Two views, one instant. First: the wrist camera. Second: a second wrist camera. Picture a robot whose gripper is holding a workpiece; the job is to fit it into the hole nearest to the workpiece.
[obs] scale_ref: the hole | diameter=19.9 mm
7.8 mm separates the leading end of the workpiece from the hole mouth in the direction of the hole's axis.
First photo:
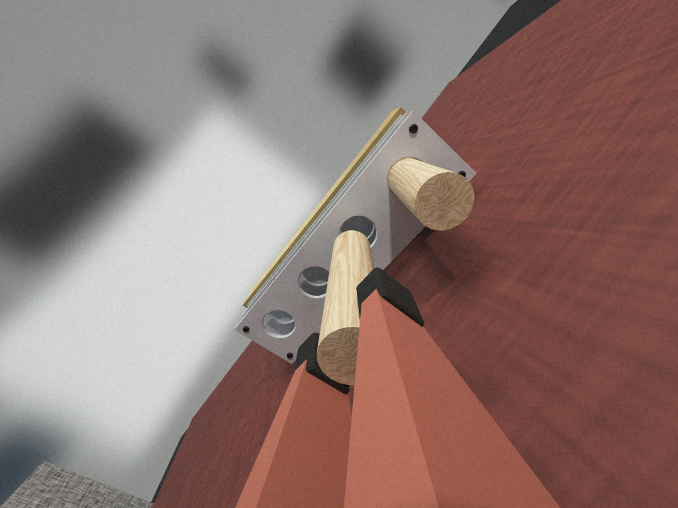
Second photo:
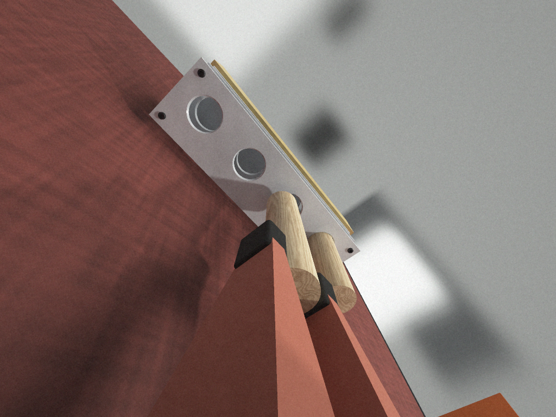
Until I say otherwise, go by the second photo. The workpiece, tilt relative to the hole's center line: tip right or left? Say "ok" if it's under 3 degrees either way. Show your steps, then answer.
Tip at (281, 205)
50 mm back along its center line: (285, 244)
If it were straight, that would be at (283, 247)
The difference has a component of 2.6 px right
At about 2.24 px/mm, that's 2.6 / 2.24 = 1.2 mm
Its back end leans asin(1.2 / 50) = 1° that way, so its tip points left
Answer: ok
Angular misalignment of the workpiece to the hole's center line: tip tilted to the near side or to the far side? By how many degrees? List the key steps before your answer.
If it were straight, the workpiece would be seen about 22° from end-on
It's seen about 20° from end-on
Its back end leans 22 - 20 = 2° to the near side, so its tip points to the far side
Answer: far side, 2 degrees
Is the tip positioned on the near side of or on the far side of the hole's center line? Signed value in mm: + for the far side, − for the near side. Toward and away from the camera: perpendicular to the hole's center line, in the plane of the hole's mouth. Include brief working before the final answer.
The second photo: tip at (281, 205), hole at (287, 207)
The first photo: tip at (351, 247), hole at (358, 234)
Let g be the gap along the axis, d the offset away from the second photo's camera, and s the offset to the right in the second photo
s ≈ -3.6 mm
In the second photo it looks -1.7 mm out along the axis: 0.39 g + 0.92 d + 0.03 s = -1.7
In the first photo it looks -4.7 mm across the axis (right is positive): 1.0 d - 0.06 s = -4.7
Solving: g = 7.5 mm, d = -4.9 mm
Answer: -4.9
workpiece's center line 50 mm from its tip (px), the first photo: (352, 296)
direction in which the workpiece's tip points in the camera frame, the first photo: [0.04, -0.38, 0.93]
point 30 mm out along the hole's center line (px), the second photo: (289, 227)
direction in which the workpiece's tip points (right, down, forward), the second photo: [-0.02, -0.36, 0.93]
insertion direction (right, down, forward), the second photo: [0.00, -0.39, 0.92]
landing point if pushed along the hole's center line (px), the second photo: (281, 201)
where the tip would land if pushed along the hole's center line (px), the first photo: (351, 242)
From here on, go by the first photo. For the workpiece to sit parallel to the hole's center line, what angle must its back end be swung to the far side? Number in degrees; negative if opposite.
1
